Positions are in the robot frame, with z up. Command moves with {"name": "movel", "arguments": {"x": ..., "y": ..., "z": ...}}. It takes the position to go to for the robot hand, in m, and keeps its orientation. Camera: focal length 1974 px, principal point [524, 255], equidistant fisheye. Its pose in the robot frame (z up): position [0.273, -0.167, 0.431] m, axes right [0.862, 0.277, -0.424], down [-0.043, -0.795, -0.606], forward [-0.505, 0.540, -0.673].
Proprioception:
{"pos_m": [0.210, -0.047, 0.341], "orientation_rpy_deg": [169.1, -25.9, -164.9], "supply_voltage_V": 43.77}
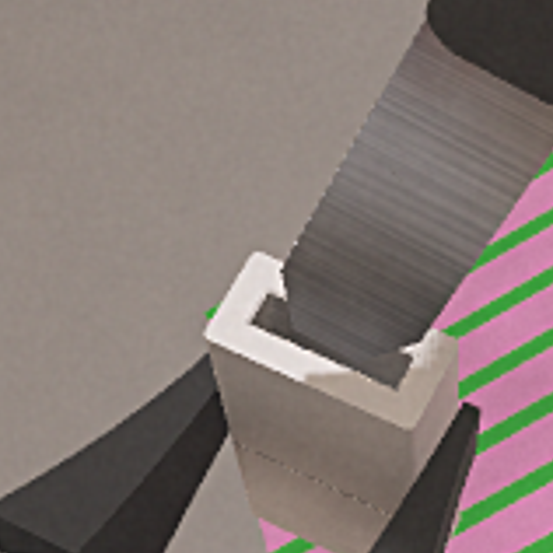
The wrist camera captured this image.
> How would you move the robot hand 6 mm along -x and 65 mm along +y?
{"name": "movel", "arguments": {"x": 0.204, "y": 0.018, "z": 0.341}}
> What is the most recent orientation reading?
[169.1, -25.9, -164.9]
